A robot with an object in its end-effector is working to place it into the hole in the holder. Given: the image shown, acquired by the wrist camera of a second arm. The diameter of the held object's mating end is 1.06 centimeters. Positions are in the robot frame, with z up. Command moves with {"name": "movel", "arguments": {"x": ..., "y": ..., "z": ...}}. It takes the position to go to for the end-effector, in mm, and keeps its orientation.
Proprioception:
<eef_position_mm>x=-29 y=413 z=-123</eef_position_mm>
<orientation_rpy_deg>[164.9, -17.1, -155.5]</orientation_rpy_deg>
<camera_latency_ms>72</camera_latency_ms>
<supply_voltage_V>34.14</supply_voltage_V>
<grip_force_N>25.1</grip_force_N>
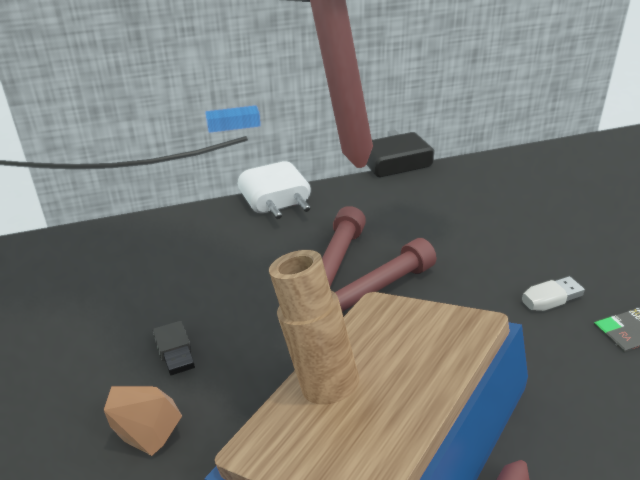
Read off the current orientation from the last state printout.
[164.9, -17.1, -155.5]

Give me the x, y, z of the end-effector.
x=-29 y=413 z=-123

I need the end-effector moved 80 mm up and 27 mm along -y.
{"name": "movel", "arguments": {"x": -29, "y": 386, "z": -43}}
